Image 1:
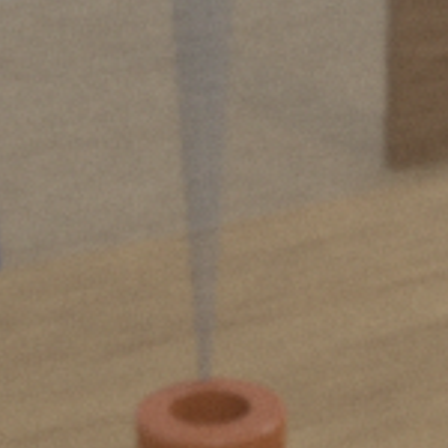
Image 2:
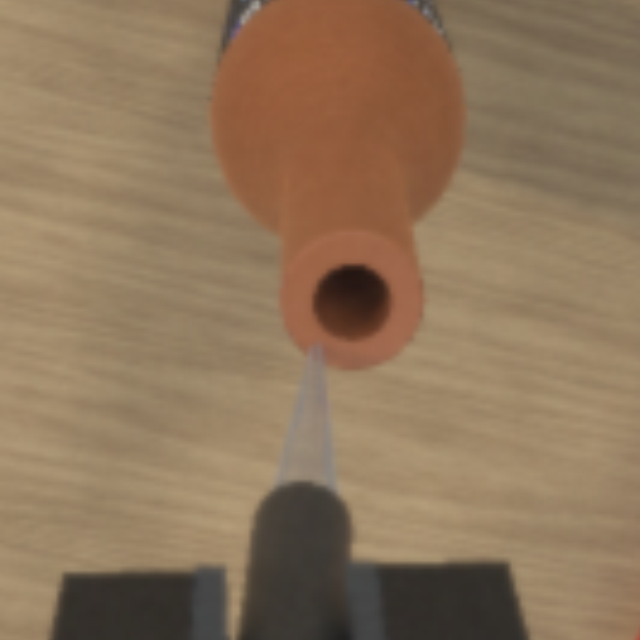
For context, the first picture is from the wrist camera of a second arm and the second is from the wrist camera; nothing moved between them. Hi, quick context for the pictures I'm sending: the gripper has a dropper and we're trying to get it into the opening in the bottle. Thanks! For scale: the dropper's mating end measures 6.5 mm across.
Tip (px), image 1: (204, 380)
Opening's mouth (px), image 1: (209, 407)
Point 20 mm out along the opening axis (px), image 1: (202, 209)
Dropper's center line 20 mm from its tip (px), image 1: (204, 185)
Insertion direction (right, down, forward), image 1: [0.05, 0.86, 0.51]
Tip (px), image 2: (316, 349)
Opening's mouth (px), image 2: (352, 302)
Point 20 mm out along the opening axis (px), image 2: (357, 370)
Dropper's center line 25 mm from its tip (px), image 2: (309, 438)
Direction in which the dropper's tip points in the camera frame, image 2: [0.02, -0.45, 0.89]
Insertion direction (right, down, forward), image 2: [-0.01, -0.46, 0.89]
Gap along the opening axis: 0.2 mm
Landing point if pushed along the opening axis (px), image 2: (316, 349)
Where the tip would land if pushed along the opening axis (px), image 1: (204, 382)
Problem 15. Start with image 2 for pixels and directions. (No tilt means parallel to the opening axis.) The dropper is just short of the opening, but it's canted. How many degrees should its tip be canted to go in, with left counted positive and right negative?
+1.9°
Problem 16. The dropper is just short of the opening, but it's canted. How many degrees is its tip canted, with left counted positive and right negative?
-1.9°
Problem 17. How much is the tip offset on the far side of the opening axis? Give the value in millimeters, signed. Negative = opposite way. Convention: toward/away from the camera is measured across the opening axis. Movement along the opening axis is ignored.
4.8
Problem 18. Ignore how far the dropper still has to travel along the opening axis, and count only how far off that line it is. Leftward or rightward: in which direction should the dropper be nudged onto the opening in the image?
Rightward
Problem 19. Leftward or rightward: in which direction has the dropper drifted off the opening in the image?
Leftward
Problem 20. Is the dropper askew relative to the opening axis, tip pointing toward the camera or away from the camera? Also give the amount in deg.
0.7° away
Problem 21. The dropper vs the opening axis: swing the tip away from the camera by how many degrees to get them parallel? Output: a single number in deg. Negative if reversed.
-0.7
